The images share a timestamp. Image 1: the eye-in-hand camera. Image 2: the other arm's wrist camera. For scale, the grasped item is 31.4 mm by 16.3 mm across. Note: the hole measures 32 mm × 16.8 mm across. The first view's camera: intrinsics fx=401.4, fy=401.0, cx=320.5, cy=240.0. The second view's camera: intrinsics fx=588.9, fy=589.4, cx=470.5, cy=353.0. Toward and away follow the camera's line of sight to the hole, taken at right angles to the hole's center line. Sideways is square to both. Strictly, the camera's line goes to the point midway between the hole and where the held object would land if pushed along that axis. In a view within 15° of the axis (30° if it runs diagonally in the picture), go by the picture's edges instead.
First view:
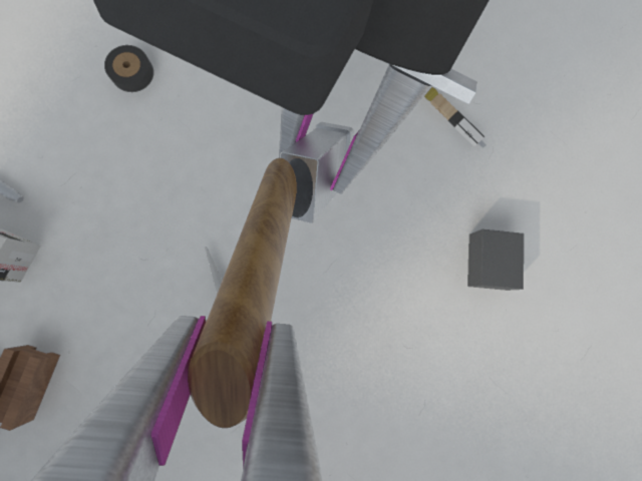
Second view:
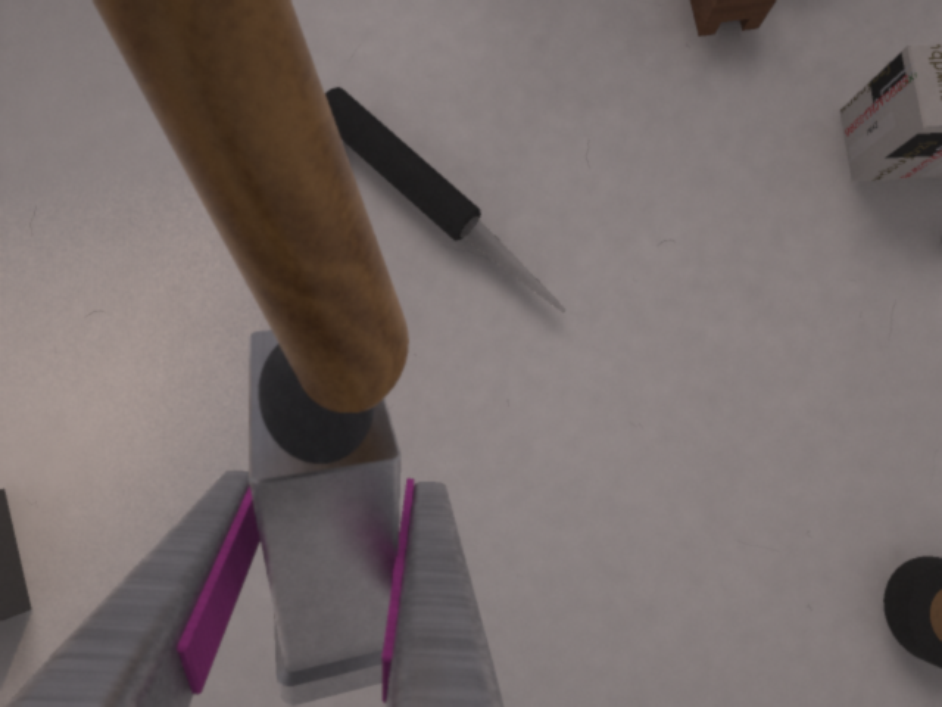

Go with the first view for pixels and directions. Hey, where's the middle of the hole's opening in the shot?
[297, 189]
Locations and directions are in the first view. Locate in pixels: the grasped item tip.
[279, 188]
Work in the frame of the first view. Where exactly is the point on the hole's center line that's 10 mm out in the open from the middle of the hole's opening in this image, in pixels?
[288, 196]
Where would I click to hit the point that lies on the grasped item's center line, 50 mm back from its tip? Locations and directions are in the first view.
[262, 246]
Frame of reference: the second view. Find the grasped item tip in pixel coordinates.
[352, 343]
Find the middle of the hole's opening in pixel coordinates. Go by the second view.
[316, 387]
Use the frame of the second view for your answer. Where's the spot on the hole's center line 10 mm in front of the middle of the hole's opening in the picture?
[312, 332]
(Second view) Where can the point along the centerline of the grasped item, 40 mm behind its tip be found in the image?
[215, 34]
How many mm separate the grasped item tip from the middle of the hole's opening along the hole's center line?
9.5 mm
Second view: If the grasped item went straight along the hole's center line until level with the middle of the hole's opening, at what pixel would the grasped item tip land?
[354, 396]
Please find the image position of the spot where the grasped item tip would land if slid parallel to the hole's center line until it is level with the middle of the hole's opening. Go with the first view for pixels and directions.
[287, 181]
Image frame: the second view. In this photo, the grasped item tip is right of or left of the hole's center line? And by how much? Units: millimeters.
Right, 5.4 mm
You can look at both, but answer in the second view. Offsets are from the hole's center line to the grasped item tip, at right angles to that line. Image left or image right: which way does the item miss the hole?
Image right
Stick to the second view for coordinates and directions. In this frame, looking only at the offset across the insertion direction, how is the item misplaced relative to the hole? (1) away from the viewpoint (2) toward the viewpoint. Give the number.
2
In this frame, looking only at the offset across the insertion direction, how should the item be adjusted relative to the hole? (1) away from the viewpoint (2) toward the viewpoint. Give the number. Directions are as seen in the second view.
1
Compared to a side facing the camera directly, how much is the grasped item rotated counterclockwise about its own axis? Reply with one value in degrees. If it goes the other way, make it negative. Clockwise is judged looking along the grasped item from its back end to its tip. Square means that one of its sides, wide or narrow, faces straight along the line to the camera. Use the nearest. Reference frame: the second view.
-6.7
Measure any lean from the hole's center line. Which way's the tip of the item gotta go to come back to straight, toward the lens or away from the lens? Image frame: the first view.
Toward
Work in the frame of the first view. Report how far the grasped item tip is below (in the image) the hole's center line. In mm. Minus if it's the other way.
-5.9
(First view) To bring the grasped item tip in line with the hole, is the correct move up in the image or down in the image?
Down
